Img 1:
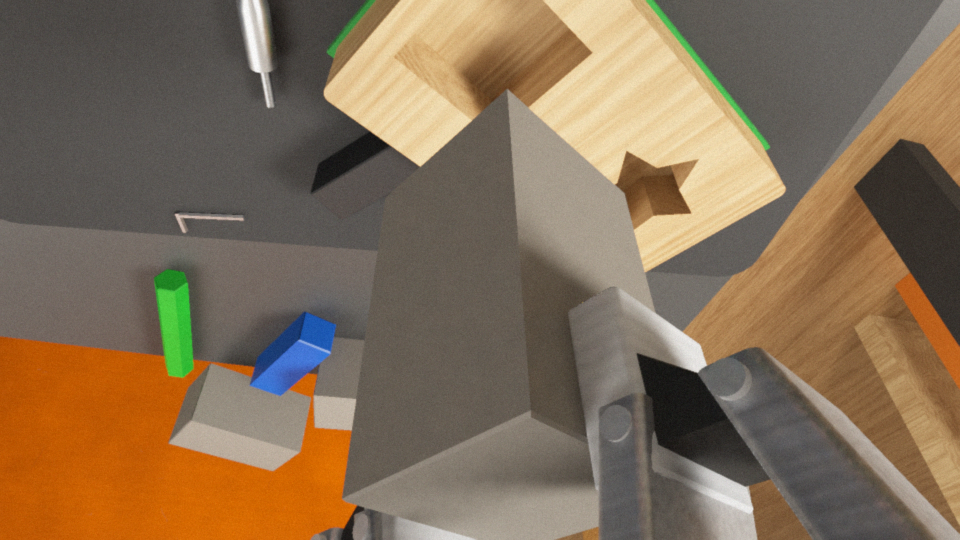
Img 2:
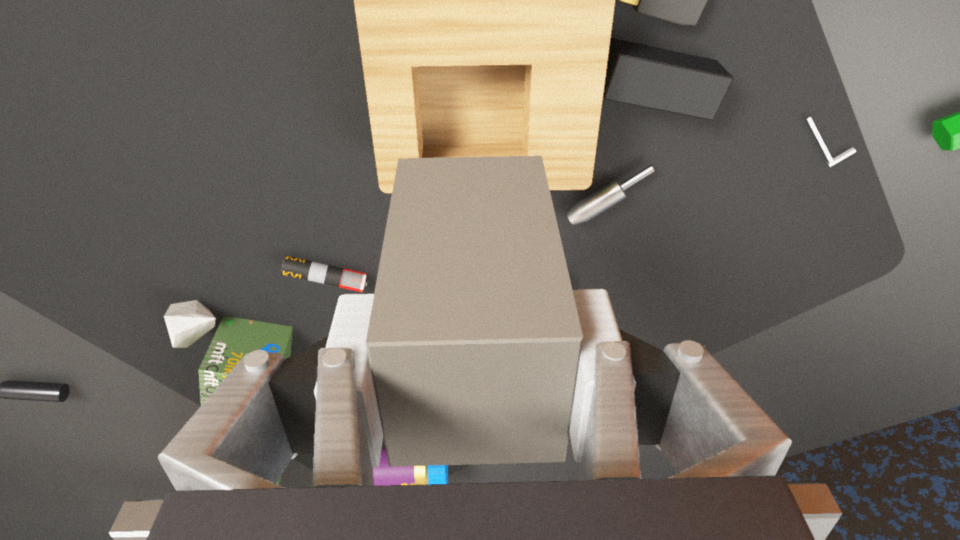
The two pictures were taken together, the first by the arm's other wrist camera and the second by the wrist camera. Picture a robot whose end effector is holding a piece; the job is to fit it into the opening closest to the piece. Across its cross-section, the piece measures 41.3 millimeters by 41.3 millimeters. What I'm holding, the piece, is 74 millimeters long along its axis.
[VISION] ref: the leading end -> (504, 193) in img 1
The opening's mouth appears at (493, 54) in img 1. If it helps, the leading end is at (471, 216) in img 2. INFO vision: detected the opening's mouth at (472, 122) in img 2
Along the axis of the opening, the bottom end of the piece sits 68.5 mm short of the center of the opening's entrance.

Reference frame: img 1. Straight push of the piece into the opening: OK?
Yes. It's lined up and straight, so slide it straight in.
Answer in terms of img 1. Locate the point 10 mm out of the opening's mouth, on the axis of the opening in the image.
(493, 71)
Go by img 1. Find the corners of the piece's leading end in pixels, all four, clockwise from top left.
(388, 195), (507, 90), (620, 191), (503, 270)
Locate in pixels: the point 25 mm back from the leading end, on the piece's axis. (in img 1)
(509, 270)
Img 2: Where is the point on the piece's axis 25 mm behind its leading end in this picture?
(472, 266)
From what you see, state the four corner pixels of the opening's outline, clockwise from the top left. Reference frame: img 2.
(411, 66), (531, 64), (526, 171), (419, 173)
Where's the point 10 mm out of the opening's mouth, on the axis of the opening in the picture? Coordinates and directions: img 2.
(472, 133)
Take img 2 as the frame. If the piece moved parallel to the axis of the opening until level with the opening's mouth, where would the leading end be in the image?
(469, 121)
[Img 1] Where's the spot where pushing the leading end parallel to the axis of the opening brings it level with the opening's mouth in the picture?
(496, 52)
